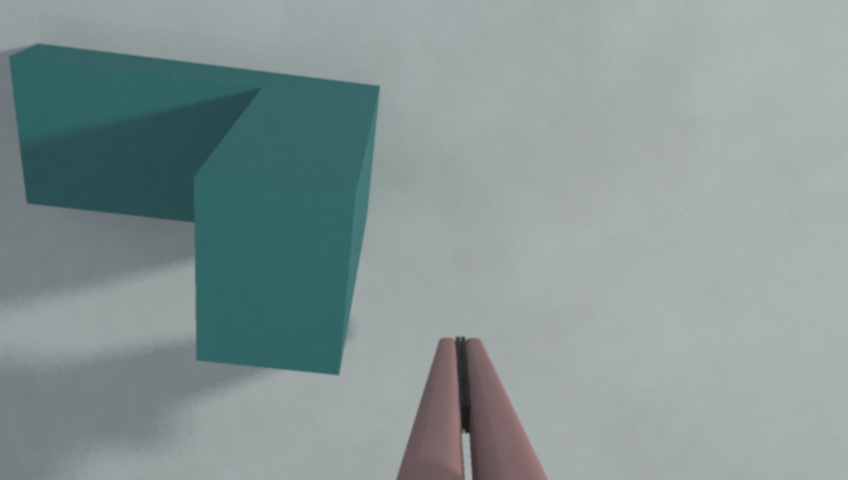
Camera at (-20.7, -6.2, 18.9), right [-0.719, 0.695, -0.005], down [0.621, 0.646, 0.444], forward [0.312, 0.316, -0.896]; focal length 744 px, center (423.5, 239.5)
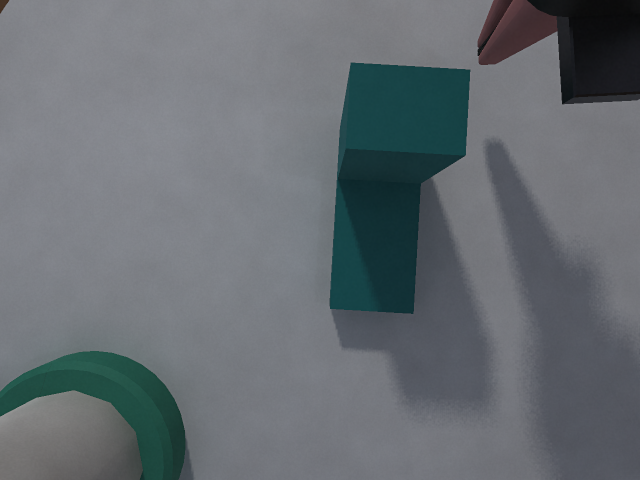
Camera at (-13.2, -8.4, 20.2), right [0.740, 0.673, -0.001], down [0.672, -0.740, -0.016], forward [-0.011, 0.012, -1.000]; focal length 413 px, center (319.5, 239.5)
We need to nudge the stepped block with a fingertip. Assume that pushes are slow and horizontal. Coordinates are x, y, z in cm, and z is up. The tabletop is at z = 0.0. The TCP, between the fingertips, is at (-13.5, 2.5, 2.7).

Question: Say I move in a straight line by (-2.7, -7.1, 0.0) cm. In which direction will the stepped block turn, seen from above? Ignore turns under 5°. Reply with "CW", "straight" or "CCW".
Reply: CCW

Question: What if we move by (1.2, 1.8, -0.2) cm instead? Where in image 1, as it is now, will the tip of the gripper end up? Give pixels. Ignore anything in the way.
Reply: (473, 410)

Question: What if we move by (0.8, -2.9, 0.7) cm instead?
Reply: (357, 313)

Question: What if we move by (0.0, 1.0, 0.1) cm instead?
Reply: (485, 373)

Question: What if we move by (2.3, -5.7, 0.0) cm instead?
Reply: (236, 263)

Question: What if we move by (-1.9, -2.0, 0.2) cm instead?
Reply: (459, 259)
